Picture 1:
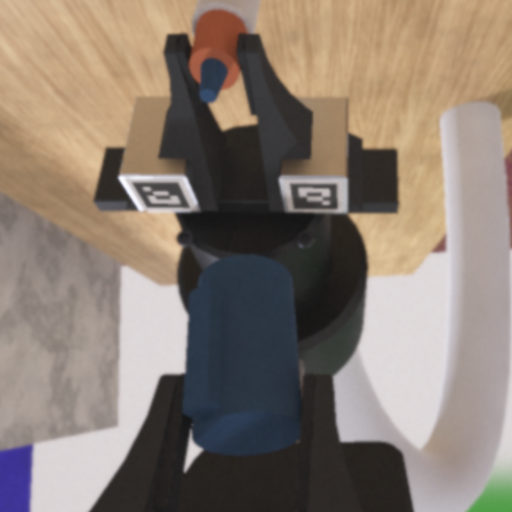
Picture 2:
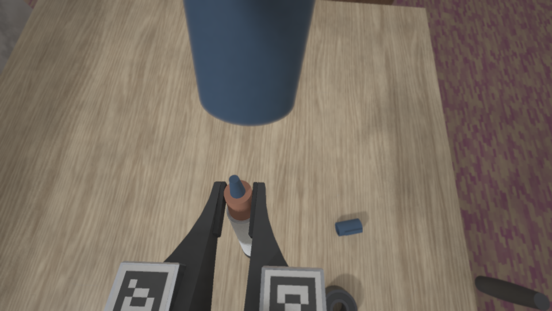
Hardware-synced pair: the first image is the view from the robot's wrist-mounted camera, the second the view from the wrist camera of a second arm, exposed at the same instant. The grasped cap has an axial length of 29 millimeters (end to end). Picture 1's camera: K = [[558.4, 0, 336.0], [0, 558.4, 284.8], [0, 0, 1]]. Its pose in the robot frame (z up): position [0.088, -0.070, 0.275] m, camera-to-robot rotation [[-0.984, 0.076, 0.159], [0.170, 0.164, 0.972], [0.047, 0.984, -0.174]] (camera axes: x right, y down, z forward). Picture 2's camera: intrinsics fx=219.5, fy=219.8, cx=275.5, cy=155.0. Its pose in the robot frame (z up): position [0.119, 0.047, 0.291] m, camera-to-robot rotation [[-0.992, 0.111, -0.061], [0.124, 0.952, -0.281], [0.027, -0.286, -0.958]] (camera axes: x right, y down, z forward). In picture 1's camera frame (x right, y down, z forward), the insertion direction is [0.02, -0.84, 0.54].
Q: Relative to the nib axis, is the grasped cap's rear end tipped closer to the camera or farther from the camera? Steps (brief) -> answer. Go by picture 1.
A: If it were straight, the grasped cap would be seen about 58° from end-on
It's seen about 53° from end-on
Its rear end leans 58 - 53 = 5° closer to the camera, so its leading end points farther from the camera
=> Closer
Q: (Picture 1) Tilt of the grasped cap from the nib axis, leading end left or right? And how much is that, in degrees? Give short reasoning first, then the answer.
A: Leading end at (246, 282)
20 mm back along its center line: (247, 383)
If it were straight, that would be at (232, 387)
The difference has a component of 13.8 px right
At about 6.29 px/mm, that's 13.8 / 6.29 = 2.2 mm
Its rear end leans asin(2.2 / 20) = 6° that way, so its leading end points left
=> Left, 6°
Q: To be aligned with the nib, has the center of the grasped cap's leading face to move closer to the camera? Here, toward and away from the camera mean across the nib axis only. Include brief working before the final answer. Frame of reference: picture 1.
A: Picture 1: leading end at (246, 282), nib at (208, 96)
Picture 2: leading end at (248, 96), nib at (233, 178)
Let g be the gap along the axis, d the offset away from picture 1's camera, and s the offset to the right in picture 1
s ≈ 13.1 mm
In picture 1 it looks 29.3 mm out along the axis: 0.65 g + 0.76 d - 0.06 s = 29.3
In picture 2 it looks 13.2 mm out along the axis: 0.58 g - 0.62 d - 0.52 s = 13.2
Solving: g = 40.1 mm, d = 5.3 mm
=> Yes
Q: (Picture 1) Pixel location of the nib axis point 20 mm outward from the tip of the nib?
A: (192, 166)
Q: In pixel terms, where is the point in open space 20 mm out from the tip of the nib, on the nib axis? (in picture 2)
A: (221, 138)
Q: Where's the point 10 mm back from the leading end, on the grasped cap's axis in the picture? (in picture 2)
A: (249, 37)
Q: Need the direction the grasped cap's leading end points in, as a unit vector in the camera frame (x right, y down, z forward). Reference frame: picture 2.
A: [-0.11, 0.67, 0.73]
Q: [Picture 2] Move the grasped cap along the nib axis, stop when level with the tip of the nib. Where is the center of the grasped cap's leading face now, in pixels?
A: (263, 202)
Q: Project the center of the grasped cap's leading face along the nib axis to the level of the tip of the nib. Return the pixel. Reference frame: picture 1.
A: (266, 129)
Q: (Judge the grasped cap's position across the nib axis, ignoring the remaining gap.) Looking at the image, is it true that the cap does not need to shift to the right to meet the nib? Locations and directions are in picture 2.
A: Yes
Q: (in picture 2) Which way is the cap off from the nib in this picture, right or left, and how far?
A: Right, 7.7 mm
